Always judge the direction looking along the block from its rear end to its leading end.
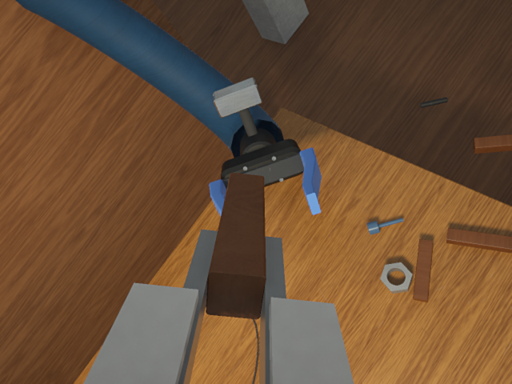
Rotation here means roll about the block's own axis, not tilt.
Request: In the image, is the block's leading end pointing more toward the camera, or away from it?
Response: Away
